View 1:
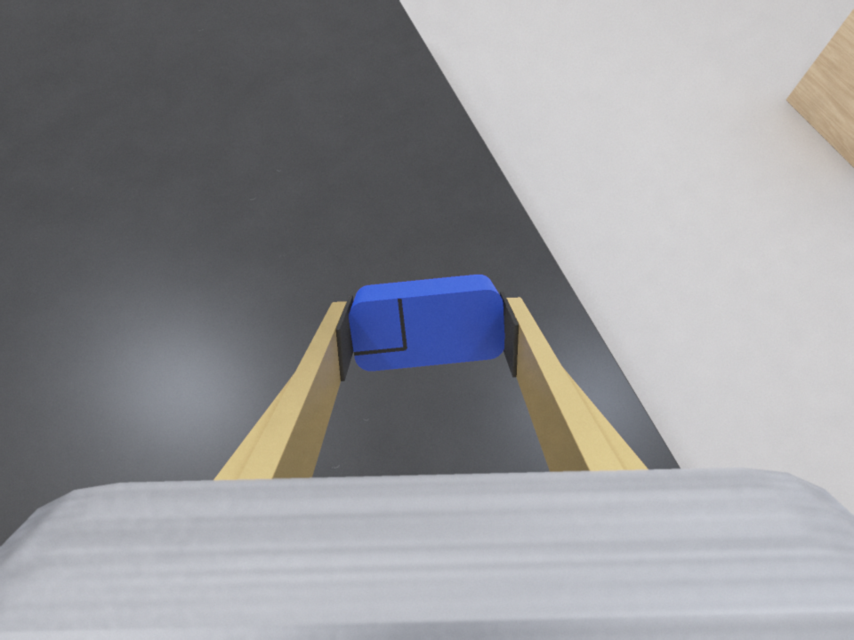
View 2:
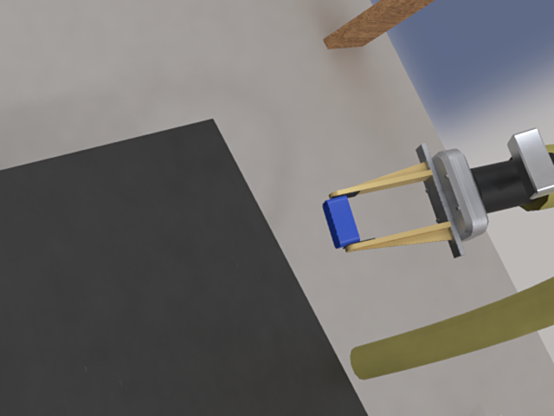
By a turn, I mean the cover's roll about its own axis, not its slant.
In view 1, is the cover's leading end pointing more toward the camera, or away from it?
away
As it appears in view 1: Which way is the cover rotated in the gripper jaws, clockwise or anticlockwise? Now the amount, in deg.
anticlockwise, 4°
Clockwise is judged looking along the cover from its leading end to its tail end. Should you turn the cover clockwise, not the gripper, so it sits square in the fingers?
no
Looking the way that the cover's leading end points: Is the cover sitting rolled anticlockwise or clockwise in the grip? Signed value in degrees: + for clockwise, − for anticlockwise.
-4
